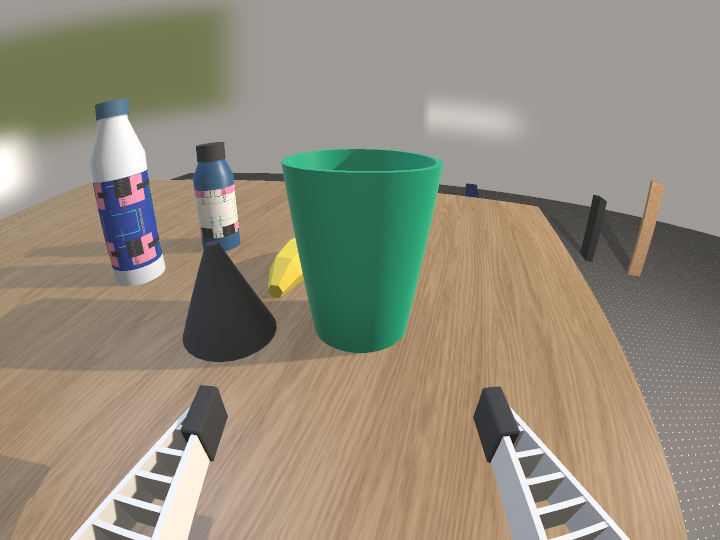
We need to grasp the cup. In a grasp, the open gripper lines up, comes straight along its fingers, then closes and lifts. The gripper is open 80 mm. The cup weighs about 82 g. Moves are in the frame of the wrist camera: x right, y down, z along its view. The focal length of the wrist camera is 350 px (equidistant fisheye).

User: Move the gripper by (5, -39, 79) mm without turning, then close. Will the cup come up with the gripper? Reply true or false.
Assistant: false

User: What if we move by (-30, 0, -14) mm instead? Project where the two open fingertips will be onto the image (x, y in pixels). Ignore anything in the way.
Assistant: (123, 404) and (385, 427)

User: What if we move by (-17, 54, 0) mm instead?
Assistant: (201, 521) and (414, 534)

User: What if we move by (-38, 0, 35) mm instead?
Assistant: (173, 365) and (356, 374)
